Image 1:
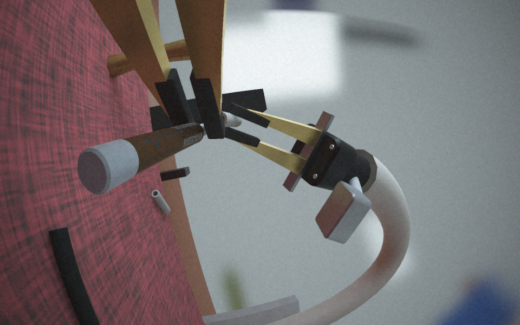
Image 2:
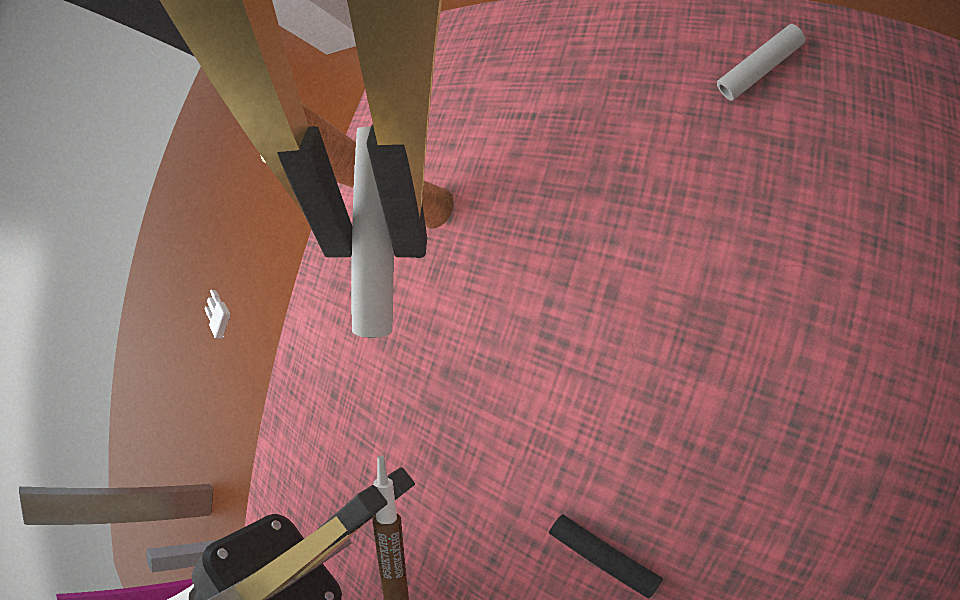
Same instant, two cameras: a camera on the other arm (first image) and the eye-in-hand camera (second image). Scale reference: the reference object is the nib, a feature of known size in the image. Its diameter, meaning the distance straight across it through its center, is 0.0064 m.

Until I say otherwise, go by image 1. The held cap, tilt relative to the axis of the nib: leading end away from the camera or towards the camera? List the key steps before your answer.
Leading end at (219, 119)
50 mm back along its center line: (235, 120)
If it were straight, that would be at (232, 116)
The difference has a component of 1.6 px towards the camera
At about 1.12 px/mm, that's 1.6 / 1.12 = 1.4 mm
Its rear end leans asin(1.4 / 50) = 2° that way, so its leading end points away from the camera
Answer: away

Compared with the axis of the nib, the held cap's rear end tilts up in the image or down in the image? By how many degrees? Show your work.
Leading end at (219, 119)
50 mm back along its center line: (235, 120)
If it were straight, that would be at (232, 116)
The difference has a component of 5.1 px down in the image
At about 1.13 px/mm, that's 5.1 / 1.13 = 4.5 mm
Its rear end leans asin(4.5 / 50) = 5° that way, so its leading end points up in the image
Answer: down, 5 deg

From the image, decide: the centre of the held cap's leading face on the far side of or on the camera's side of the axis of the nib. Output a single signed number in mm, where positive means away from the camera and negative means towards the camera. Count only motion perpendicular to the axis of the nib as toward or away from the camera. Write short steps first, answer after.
Image 1: leading end at (219, 119), nib at (208, 127)
Image 2: leading end at (372, 331), nib at (380, 456)
Let g be the gap along the axis, d the offset away from image 1's camera, and s the offset downward in image 1
s ≈ -3.3 mm
In image 1 it looks 8.8 mm out along the axis: 0.29 g - 0.96 d - 0.04 s = 8.8
In image 2 it looks 33.2 mm out along the axis: 0.86 g + 0.29 d - 0.41 s = 33.2
Solving: g = 36.4 mm, d = 2.0 mm
Answer: 2.0

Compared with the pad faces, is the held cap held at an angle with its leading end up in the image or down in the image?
up

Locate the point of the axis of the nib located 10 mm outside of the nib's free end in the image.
(213, 126)

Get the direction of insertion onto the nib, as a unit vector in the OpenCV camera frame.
[-0.07, 0.25, -0.97]

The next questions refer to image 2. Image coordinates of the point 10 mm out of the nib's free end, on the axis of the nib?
(378, 426)

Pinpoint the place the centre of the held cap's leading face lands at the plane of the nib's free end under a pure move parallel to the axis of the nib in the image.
(379, 450)

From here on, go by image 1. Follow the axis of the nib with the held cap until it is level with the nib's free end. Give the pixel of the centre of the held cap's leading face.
(203, 122)
